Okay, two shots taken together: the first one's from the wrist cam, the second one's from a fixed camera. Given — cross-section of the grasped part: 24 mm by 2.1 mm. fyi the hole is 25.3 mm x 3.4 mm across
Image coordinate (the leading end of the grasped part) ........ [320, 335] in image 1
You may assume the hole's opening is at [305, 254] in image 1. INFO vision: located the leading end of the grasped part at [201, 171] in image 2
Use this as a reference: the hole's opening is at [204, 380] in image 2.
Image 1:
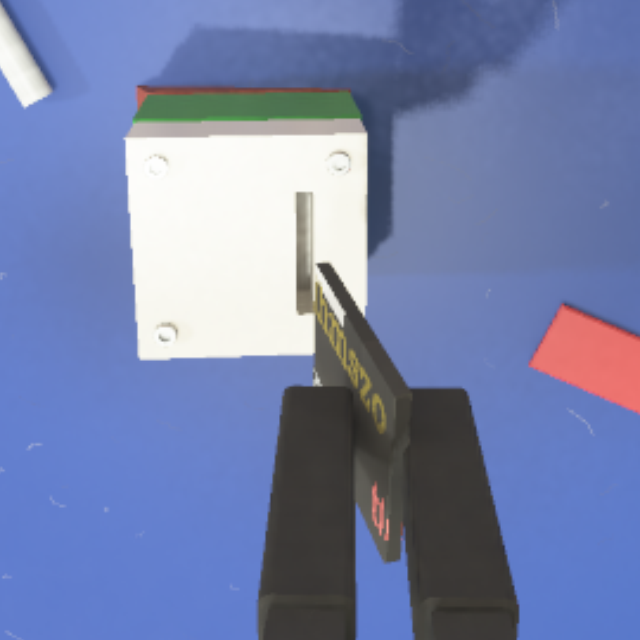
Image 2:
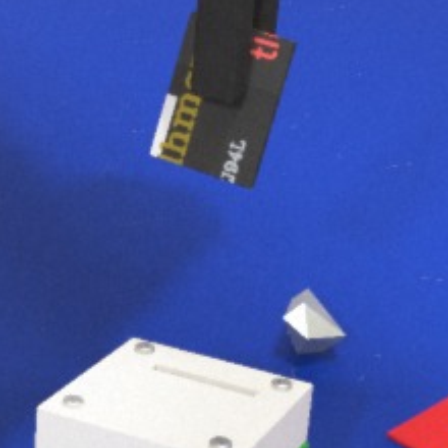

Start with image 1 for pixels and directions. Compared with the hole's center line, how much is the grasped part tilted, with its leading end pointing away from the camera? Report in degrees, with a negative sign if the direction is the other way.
-9
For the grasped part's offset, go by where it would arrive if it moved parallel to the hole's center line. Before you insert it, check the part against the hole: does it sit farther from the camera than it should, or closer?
Closer
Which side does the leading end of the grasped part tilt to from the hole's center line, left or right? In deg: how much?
left, 11°
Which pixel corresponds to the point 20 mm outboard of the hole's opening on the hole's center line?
[310, 294]
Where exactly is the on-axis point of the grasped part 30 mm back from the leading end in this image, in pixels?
[392, 471]
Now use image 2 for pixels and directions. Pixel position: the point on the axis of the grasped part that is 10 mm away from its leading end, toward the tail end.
[214, 126]
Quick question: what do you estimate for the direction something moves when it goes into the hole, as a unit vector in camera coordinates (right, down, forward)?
[-0.06, 0.94, 0.33]
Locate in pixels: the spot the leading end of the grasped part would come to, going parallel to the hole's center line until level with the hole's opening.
[183, 374]
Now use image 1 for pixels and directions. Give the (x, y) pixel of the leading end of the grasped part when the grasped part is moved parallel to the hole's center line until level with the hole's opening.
[304, 229]
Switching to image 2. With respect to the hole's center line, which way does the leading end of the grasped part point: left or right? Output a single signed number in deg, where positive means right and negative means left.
-11
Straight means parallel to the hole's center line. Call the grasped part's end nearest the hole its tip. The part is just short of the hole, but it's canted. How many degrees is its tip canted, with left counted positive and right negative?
+11°
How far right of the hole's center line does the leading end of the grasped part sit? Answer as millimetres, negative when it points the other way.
-4.8
